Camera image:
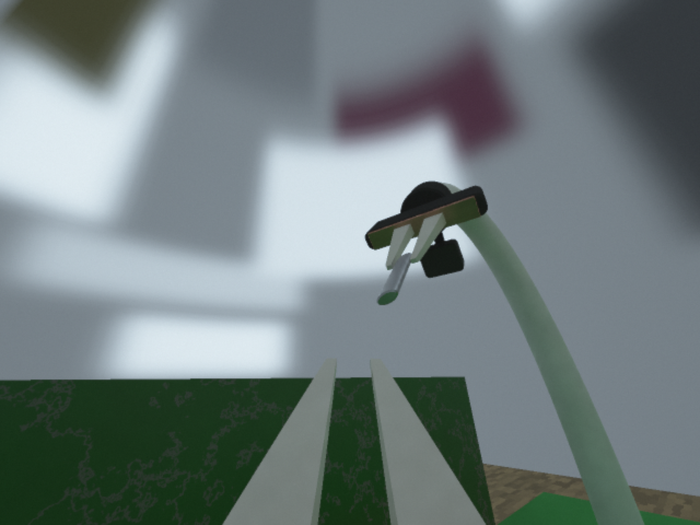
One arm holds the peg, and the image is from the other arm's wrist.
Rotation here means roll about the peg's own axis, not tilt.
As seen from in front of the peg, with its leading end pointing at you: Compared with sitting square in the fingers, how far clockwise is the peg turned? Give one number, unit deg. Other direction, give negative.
-19

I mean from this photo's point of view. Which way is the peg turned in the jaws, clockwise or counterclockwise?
counterclockwise

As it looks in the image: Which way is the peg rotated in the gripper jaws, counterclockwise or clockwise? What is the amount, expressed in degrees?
counterclockwise, 19°

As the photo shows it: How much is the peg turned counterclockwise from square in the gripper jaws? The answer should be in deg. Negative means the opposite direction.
19
